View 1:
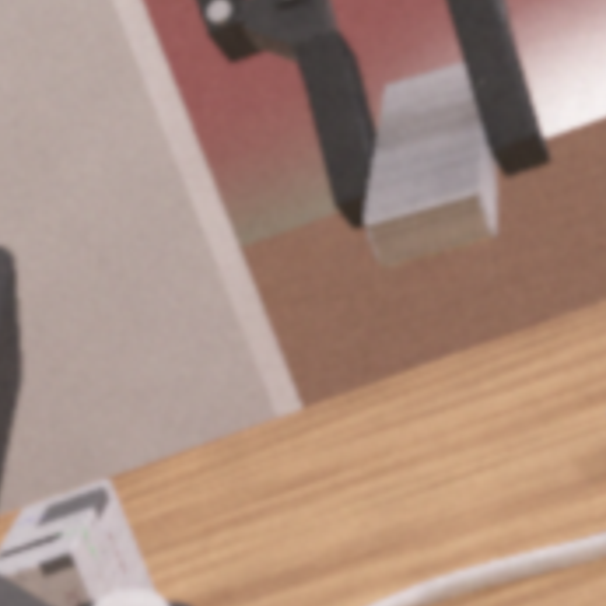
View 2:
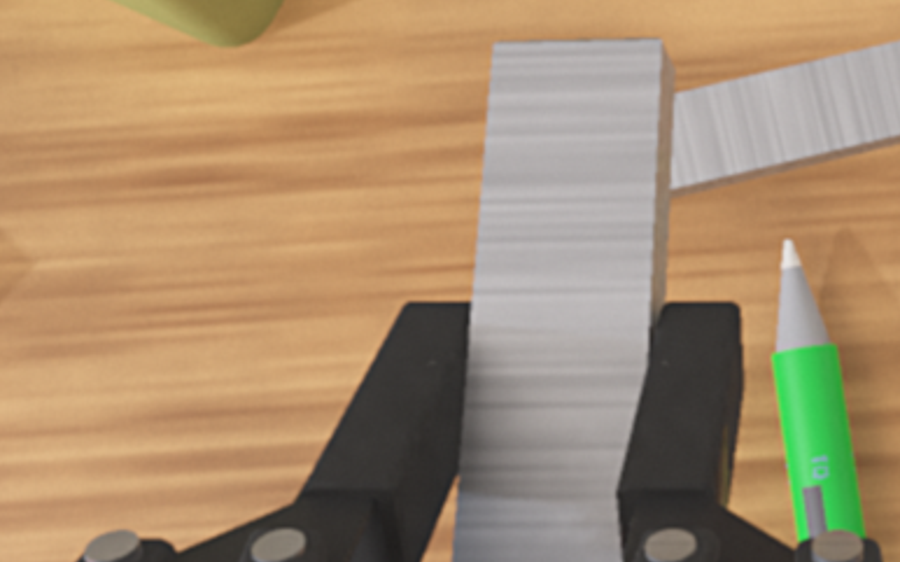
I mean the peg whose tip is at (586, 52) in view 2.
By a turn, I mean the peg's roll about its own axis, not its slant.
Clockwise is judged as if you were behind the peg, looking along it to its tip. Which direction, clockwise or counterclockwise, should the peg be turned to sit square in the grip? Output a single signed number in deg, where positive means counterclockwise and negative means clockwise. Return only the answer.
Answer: -3
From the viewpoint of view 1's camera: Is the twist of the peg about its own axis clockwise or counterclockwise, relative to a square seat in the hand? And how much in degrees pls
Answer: 3° clockwise
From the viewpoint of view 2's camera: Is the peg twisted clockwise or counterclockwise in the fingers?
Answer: counterclockwise
